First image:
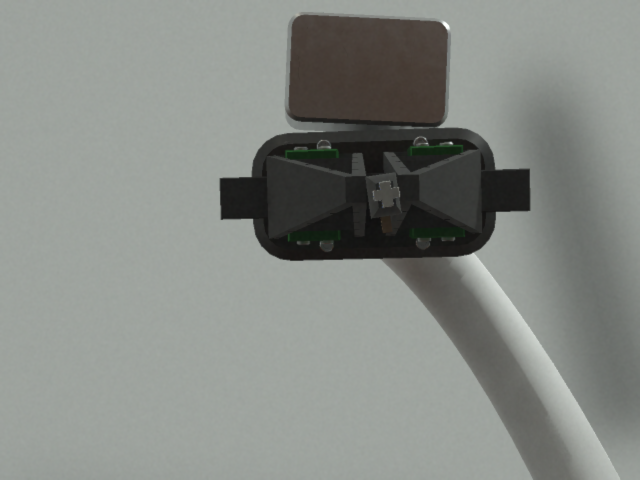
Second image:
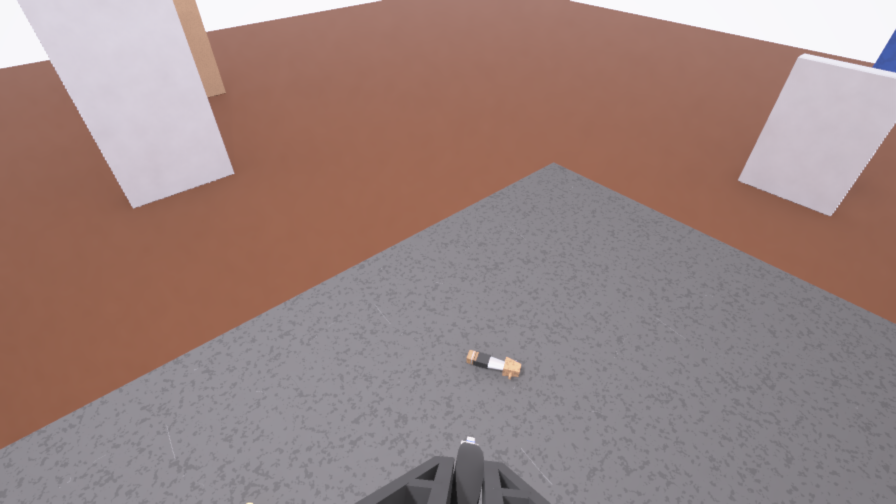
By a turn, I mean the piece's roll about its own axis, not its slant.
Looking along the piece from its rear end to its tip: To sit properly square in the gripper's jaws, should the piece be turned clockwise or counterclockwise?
Counterclockwise
